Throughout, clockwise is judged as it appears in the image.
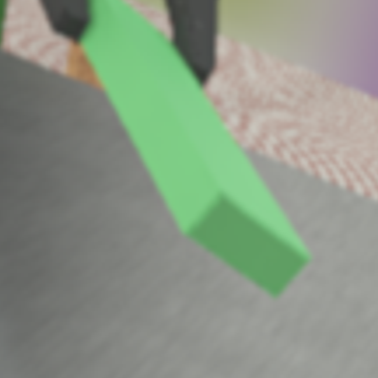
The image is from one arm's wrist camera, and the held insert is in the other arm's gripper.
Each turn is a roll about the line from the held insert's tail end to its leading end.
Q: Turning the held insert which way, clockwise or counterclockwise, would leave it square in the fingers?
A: Counterclockwise
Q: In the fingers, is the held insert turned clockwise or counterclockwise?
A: Clockwise
